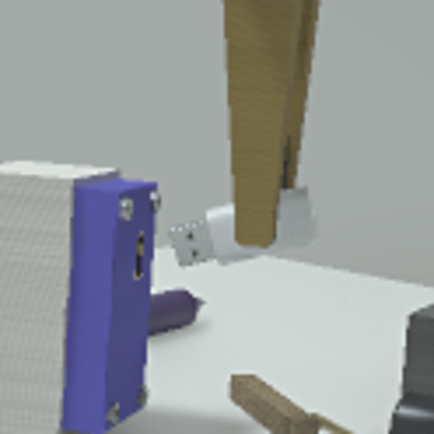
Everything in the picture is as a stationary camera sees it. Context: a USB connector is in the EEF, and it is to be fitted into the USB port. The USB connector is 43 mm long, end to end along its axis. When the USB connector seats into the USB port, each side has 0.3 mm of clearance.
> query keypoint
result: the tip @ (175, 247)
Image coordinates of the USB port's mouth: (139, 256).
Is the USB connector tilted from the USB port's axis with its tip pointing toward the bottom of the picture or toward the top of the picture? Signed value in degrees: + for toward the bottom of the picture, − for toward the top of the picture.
19
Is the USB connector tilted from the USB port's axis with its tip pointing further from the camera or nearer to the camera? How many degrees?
4 degrees nearer
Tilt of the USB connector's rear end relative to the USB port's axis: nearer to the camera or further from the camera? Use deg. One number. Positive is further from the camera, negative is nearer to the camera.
4
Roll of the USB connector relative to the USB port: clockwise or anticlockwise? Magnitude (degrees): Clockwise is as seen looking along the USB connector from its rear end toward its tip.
Unclear from this view: somewhere between 8 degrees clockwise and 32 degrees anticlockwise. I'd look again from closer, or from another side.
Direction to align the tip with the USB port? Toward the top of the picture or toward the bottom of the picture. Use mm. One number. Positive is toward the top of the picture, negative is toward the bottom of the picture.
-3.6
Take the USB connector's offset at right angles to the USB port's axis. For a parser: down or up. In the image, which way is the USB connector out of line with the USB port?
up
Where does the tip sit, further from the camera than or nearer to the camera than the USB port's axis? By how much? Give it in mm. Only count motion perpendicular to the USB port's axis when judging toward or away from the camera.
Hard to tell from this view: probably between 18.0 mm nearer and 2.0 mm nearer. A closer look or another angle would help.
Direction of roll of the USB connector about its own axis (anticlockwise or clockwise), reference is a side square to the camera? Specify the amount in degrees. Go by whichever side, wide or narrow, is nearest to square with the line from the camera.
Unclear from this view: probably between 1 degree clockwise and 40 degrees anticlockwise. A closer look or another angle would help.
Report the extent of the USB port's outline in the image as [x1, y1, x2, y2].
[135, 234, 143, 277]
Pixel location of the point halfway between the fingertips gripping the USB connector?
(263, 236)
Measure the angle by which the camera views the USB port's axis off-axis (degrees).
74
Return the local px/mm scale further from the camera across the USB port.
0.9
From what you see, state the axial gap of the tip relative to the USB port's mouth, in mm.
12.1
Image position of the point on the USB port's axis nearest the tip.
(177, 260)
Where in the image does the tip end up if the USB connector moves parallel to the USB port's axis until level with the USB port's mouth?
(136, 244)
